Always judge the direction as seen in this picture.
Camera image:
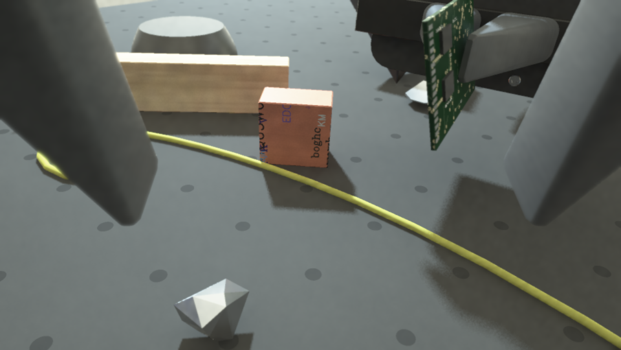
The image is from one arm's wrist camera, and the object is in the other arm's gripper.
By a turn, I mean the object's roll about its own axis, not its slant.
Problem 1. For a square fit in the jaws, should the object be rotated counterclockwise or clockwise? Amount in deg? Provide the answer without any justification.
clockwise, 14°
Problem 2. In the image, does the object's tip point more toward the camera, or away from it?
toward
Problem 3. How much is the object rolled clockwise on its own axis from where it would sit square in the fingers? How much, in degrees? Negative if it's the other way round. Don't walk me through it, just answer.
-14
